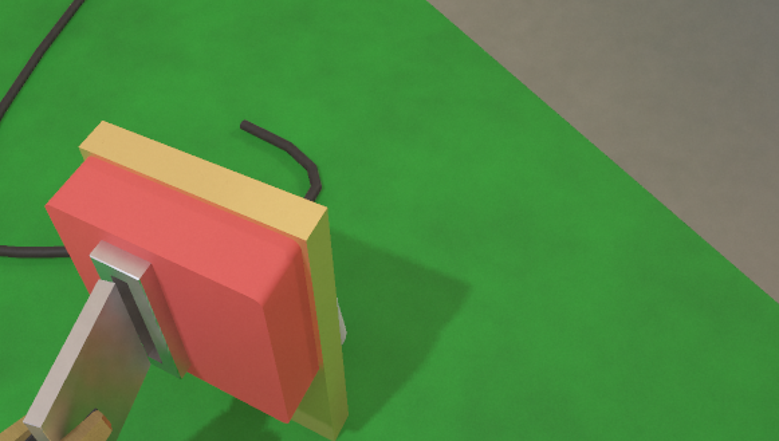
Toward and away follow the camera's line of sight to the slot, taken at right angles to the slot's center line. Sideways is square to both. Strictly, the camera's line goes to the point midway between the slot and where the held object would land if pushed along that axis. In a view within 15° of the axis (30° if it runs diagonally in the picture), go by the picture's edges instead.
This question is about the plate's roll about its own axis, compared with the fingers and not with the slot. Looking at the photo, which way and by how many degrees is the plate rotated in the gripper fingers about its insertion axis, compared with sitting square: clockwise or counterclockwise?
clockwise, 28.9°

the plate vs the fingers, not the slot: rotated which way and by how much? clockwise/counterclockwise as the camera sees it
clockwise, 28.9°

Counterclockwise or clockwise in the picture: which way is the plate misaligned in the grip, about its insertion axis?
clockwise

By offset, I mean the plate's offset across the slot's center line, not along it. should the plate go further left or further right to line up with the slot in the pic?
further right

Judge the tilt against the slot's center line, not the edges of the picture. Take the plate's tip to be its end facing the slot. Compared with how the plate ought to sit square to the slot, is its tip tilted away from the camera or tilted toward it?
Away from the camera

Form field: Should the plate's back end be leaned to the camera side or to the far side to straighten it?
The back end should be leaned 6.3° to the far side.

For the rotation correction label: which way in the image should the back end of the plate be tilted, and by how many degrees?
Left, 10.0°

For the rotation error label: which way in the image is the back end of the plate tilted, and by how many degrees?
Right, 10.0°
